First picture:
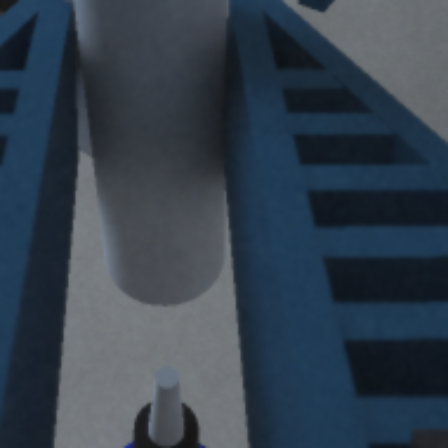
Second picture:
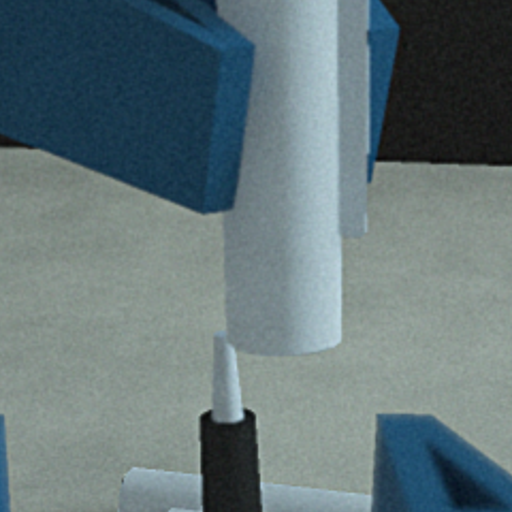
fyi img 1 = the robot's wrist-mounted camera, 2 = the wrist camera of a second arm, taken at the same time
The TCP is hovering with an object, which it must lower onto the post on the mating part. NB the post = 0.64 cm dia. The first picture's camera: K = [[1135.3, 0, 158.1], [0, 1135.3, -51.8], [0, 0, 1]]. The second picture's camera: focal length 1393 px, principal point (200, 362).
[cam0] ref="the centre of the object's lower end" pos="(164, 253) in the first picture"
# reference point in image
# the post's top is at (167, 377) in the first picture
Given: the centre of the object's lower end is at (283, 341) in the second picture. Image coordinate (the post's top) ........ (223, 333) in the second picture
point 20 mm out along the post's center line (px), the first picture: (169, 233)
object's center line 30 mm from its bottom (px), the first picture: (151, 14)
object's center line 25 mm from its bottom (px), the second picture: (279, 66)
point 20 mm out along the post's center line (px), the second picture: (212, 132)
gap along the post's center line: 2 mm
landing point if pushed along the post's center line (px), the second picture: (284, 360)
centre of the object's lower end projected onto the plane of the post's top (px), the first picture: (164, 265)
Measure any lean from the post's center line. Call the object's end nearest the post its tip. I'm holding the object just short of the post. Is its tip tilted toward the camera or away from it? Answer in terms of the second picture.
Toward the camera.
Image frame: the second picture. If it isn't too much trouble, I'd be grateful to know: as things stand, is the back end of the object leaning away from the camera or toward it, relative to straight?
Away
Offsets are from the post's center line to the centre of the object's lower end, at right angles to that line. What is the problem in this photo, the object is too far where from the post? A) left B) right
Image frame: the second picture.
B
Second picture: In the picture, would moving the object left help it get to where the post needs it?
Yes
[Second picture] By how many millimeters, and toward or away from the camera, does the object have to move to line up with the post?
9 mm away from the camera.
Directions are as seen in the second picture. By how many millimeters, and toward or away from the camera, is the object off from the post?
9 mm toward the camera.
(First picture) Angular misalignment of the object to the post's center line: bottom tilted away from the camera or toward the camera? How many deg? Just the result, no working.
away, 1.3°
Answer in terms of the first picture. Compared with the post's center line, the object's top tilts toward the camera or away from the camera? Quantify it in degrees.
toward, 1.3°
